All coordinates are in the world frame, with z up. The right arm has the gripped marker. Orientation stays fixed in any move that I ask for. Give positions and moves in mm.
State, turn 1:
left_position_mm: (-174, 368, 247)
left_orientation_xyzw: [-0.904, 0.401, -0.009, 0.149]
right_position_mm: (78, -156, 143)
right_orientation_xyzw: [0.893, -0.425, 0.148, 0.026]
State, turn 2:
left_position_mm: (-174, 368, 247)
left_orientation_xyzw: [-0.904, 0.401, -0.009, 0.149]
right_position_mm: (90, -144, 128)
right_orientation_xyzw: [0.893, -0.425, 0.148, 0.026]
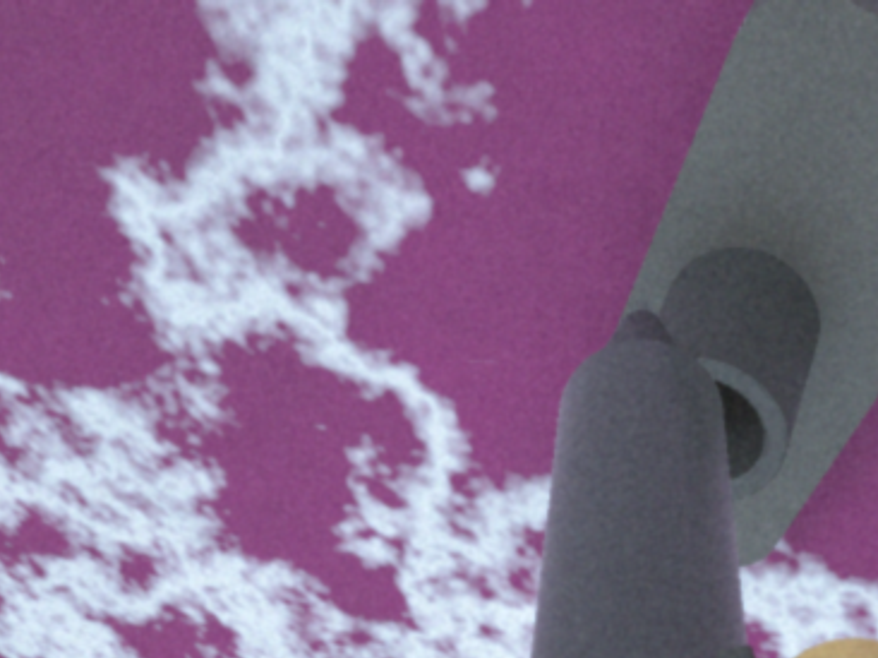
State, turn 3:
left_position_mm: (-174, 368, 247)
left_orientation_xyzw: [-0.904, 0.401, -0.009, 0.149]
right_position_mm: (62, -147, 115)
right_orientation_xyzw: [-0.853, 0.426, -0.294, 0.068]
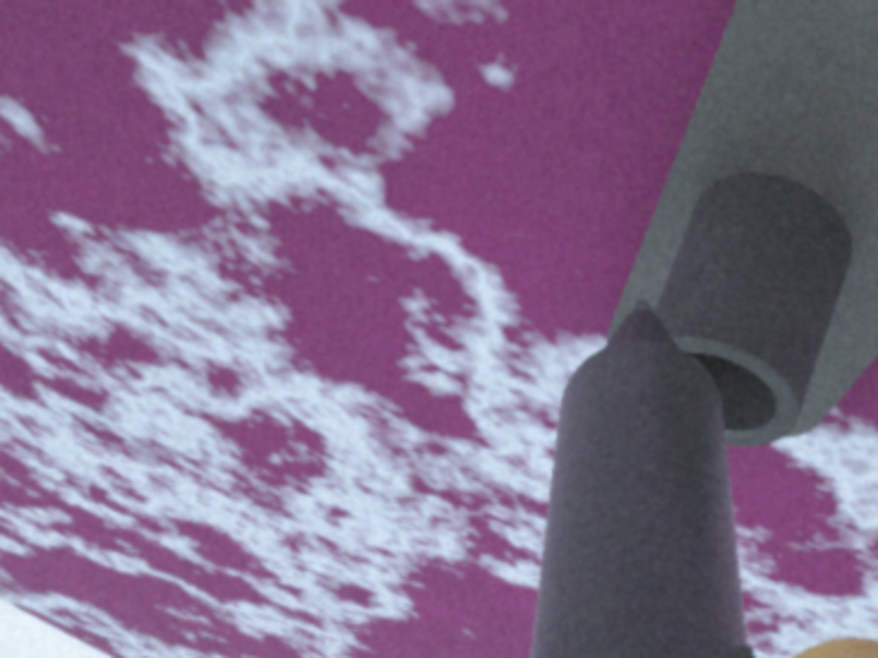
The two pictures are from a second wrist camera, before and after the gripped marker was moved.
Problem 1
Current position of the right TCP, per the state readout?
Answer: (62, -147, 115)
